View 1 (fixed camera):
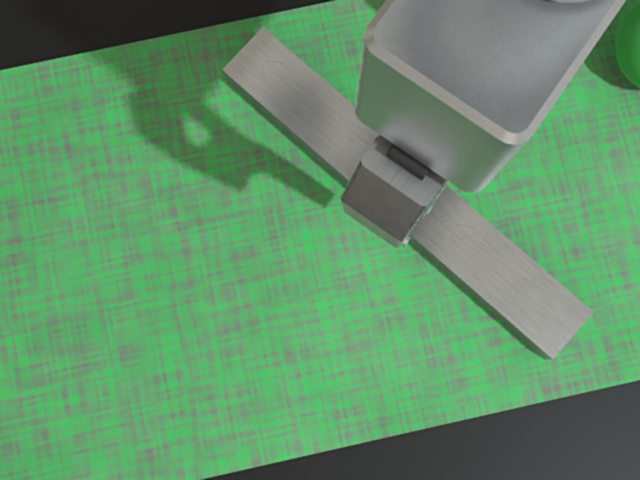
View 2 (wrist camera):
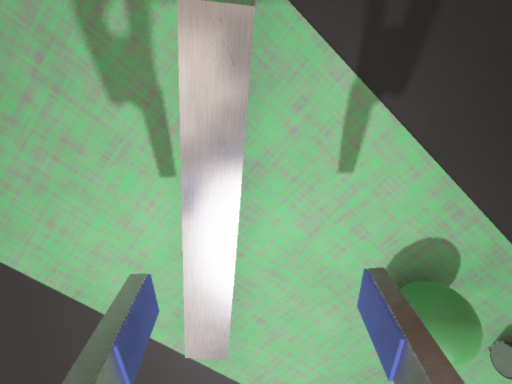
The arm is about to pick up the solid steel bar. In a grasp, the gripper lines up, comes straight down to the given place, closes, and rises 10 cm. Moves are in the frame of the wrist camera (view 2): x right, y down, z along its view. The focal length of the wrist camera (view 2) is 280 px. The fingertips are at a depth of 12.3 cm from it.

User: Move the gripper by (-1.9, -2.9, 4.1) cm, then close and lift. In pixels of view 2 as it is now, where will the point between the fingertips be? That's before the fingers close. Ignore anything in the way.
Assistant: (224, 216)

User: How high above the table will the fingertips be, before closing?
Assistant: 0.9 cm

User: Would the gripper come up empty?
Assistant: No.

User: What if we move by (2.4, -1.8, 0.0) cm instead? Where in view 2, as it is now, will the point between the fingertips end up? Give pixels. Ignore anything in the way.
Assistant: (311, 249)

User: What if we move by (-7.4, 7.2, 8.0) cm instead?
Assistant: (155, 350)

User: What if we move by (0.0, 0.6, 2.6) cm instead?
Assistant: (257, 283)

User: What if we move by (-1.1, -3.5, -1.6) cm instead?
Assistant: (228, 214)
